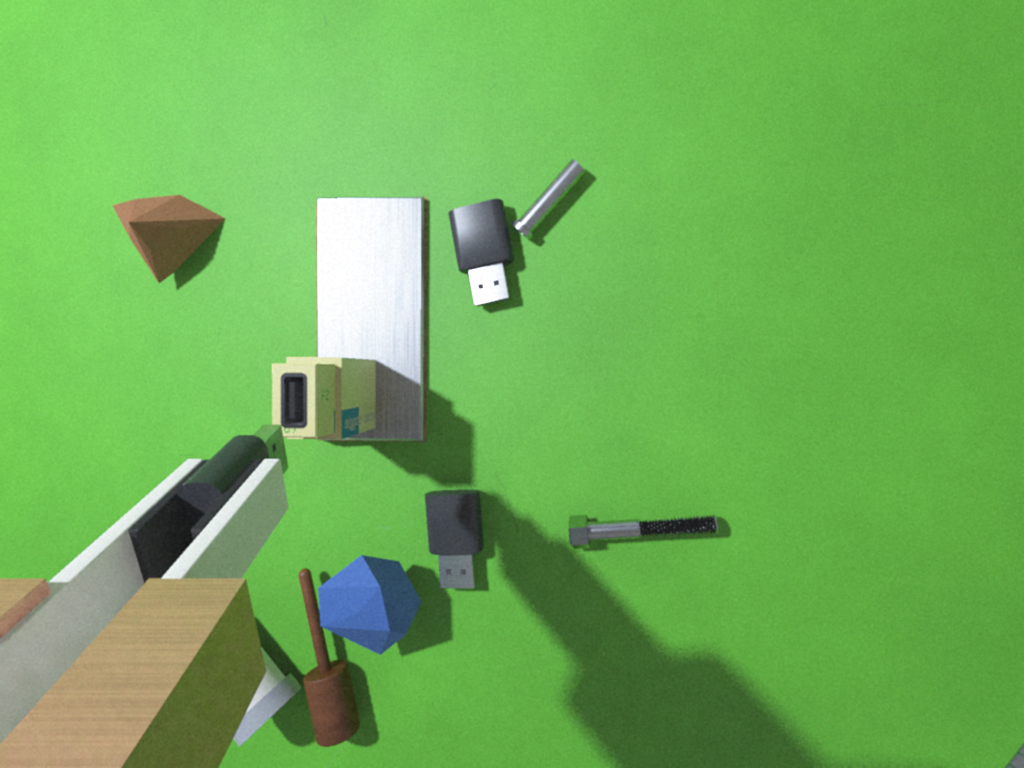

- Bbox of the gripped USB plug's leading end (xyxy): [262, 424, 289, 468]
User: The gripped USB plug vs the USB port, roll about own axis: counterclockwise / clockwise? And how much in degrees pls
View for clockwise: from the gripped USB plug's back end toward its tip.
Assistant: 0 degrees
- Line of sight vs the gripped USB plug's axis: 36 degrees
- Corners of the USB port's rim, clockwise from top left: [284, 376], [303, 376], [303, 424], [284, 424]
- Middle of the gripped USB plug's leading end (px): [276, 446]
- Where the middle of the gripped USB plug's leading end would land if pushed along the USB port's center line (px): [296, 440]
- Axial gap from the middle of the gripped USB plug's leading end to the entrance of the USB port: 11.4 mm
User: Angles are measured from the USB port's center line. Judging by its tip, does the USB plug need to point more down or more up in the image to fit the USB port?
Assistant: down
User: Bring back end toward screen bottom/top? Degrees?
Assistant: Toward screen top, 20°
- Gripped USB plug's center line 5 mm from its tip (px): [267, 456]
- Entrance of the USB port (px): [294, 400]
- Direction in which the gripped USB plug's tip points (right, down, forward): [0.00, -0.36, 0.93]
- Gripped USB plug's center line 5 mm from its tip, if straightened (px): [266, 449]
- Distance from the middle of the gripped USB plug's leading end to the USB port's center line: 10.5 mm
